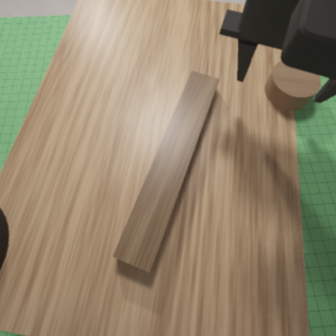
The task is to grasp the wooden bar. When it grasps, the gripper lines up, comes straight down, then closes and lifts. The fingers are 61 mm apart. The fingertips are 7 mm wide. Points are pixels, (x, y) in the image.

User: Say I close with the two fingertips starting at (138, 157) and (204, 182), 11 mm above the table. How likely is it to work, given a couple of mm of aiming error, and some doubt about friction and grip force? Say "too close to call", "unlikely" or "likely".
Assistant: likely
